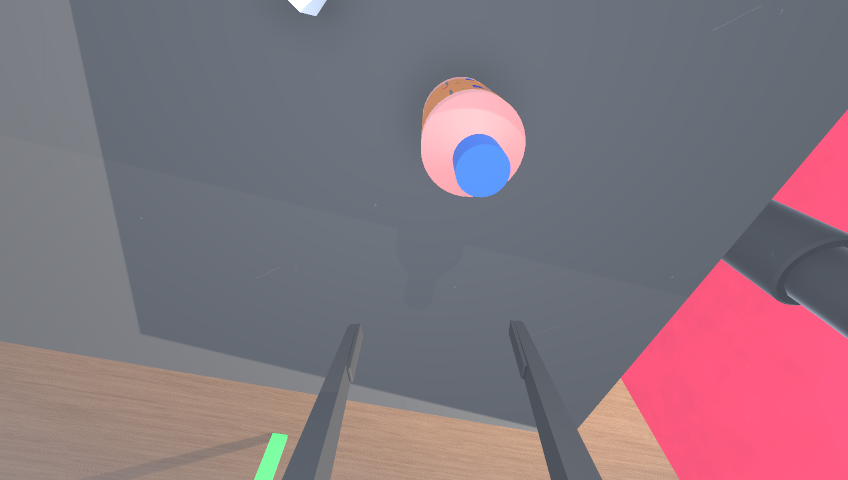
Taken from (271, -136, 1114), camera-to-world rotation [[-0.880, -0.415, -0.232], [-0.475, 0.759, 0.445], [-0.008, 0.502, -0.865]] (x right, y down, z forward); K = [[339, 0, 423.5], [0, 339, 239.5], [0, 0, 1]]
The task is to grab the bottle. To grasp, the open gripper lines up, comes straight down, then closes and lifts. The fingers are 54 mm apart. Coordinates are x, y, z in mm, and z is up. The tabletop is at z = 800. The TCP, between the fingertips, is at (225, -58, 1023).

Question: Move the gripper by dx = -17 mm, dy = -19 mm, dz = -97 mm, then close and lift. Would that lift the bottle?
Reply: No.

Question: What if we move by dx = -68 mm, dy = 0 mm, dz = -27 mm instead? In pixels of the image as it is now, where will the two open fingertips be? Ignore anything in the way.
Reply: (500, 337) and (612, 335)

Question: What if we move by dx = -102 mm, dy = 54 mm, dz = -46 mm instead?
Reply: (491, 389) and (578, 387)

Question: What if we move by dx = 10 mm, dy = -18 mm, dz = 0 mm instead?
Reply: (356, 285) and (516, 281)

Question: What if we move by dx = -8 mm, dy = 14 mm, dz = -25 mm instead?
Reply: (375, 315) and (494, 312)

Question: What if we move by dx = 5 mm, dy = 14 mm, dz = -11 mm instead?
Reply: (341, 326) and (473, 324)

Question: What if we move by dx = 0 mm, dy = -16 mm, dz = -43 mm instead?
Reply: (391, 238) and (510, 234)

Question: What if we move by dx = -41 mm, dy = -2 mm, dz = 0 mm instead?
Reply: (461, 362) and (599, 360)

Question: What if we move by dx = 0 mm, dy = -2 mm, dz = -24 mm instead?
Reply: (372, 285) and (499, 282)
